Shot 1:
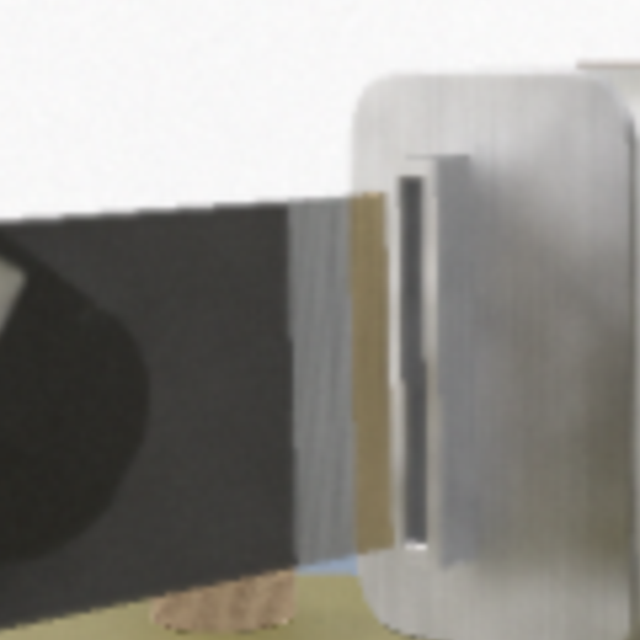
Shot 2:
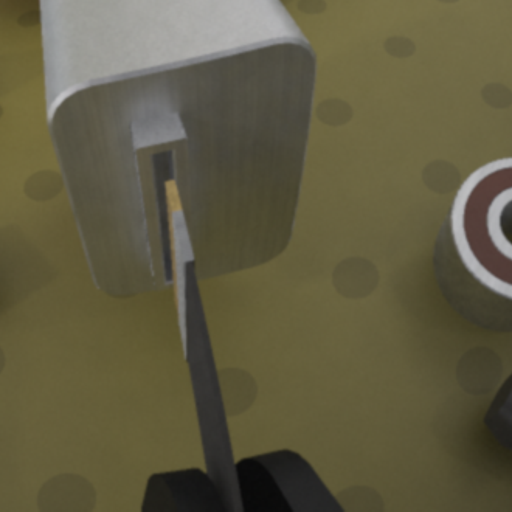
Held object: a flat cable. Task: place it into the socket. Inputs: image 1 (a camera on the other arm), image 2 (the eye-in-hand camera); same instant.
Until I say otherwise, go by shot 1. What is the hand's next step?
It's lined up and straight, so guide it straight in.
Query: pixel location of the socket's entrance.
(413, 363)
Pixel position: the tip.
(385, 371)
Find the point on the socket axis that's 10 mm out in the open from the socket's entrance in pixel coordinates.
(318, 376)
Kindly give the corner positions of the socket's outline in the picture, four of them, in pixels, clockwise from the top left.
(400, 179), (420, 179), (425, 545), (406, 542)
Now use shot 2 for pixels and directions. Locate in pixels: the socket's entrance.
(169, 228)
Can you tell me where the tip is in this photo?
(175, 249)
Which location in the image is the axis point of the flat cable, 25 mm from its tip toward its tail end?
(213, 444)
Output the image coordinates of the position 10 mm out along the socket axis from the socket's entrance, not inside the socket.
(184, 296)
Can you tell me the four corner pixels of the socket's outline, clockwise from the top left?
(152, 155), (172, 151), (181, 280), (166, 283)
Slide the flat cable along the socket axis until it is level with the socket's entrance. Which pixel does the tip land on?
(170, 229)
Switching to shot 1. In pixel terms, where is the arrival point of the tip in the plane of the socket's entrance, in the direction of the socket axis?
(414, 367)
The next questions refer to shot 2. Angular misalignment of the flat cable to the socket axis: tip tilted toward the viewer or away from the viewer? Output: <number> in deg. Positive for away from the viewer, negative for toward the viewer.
-0.3
